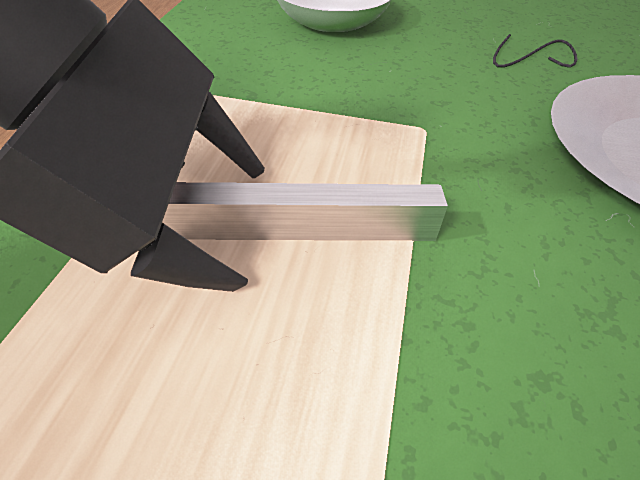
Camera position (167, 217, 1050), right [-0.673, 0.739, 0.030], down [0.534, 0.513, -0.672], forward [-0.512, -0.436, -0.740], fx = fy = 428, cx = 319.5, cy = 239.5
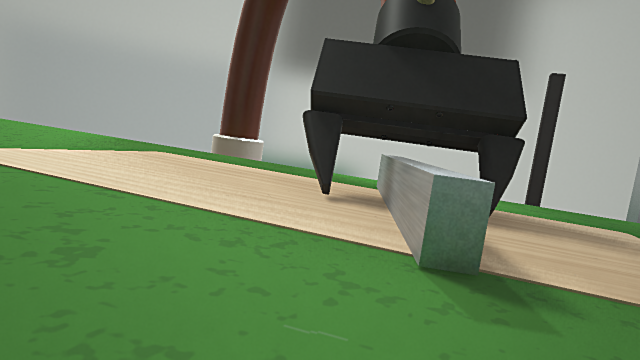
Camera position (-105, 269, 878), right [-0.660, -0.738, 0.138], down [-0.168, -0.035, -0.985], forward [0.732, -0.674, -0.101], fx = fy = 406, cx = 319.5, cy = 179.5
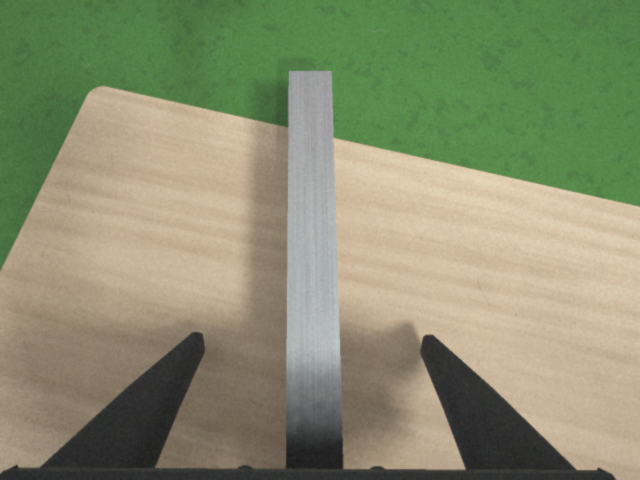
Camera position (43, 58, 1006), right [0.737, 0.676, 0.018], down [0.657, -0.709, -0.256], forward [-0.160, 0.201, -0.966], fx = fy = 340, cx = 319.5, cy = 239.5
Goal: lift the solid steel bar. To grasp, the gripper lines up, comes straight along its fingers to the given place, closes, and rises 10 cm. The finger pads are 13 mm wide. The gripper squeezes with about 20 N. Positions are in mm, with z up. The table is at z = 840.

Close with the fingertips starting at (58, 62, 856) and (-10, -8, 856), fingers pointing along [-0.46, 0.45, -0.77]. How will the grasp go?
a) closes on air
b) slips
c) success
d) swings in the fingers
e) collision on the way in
c
